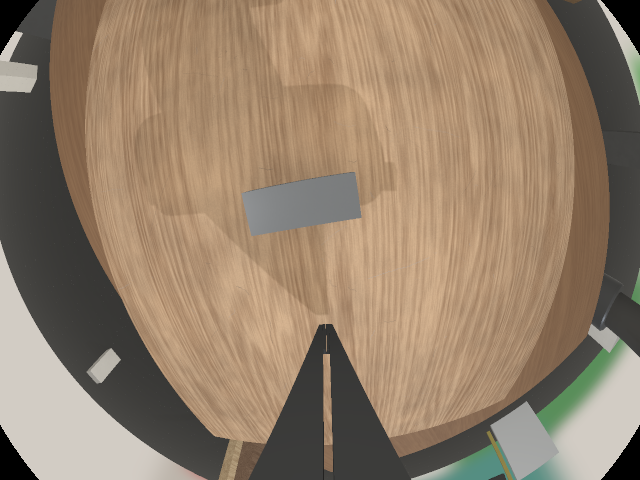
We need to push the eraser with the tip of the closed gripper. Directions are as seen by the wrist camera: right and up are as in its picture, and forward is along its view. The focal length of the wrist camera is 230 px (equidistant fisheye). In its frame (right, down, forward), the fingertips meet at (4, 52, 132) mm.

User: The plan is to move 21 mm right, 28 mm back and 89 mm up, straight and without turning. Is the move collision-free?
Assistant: No

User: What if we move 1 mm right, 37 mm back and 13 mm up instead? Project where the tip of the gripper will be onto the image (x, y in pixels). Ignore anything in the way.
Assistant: (329, 329)

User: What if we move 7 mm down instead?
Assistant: (325, 337)
